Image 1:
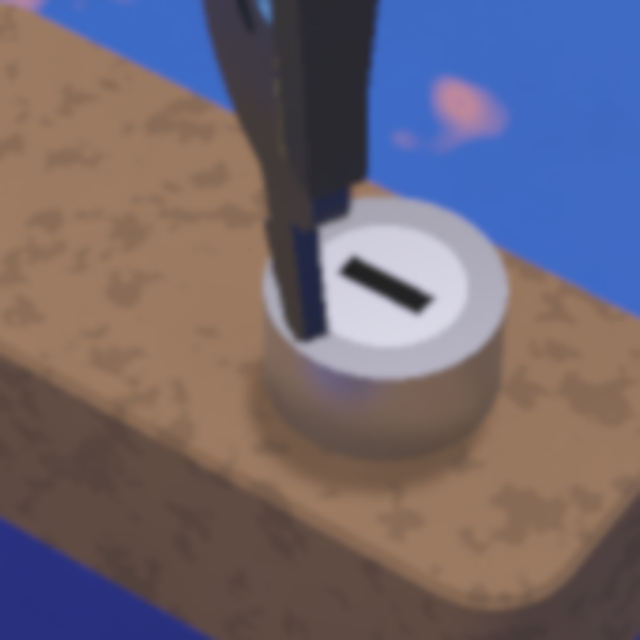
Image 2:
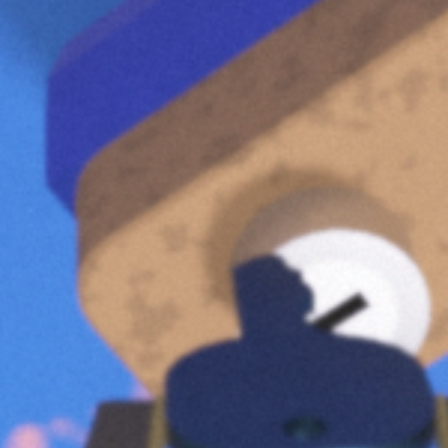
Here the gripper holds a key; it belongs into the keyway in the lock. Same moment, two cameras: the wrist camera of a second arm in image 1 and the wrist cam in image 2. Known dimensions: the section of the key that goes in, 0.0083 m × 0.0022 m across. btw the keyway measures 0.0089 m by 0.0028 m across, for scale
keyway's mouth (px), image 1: (385, 285)
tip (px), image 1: (301, 326)
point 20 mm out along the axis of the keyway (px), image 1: (391, 125)
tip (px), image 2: (270, 264)
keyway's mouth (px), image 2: (332, 318)
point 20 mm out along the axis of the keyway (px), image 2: (356, 416)
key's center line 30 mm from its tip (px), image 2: (295, 394)
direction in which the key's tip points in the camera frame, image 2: [-0.05, -0.48, 0.88]
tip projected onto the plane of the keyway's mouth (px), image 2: (263, 232)
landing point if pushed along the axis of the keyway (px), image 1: (300, 382)
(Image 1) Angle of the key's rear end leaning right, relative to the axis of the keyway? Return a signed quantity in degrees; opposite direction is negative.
-4.6
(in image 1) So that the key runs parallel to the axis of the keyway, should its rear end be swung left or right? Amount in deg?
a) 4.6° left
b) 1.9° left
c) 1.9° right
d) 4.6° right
d
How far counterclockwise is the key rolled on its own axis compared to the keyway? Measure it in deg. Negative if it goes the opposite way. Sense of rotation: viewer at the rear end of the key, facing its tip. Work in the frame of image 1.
-33.2
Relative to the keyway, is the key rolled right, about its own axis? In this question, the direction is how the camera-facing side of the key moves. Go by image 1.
no
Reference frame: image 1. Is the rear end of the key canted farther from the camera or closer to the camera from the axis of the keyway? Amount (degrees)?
closer, 3.1°
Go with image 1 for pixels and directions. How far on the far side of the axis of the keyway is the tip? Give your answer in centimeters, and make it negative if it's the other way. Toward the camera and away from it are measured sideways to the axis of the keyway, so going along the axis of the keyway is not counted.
-1.1
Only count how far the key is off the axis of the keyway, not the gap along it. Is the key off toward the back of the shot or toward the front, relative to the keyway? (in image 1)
Toward the front
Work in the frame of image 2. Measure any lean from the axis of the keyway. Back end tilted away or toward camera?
toward
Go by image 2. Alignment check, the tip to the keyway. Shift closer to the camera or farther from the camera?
farther
